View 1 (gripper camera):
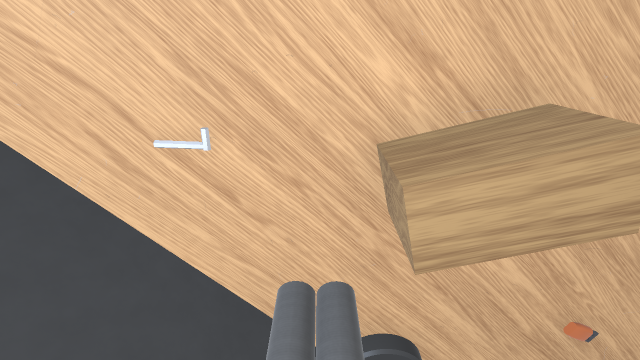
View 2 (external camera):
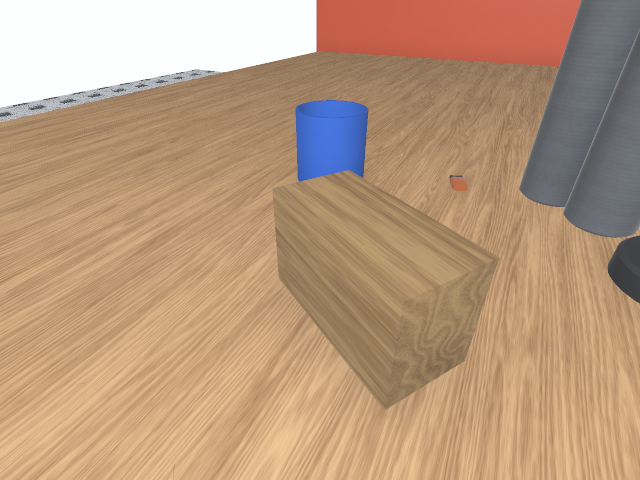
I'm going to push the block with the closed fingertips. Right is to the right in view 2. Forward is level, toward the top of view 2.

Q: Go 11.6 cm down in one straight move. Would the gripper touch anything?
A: No.
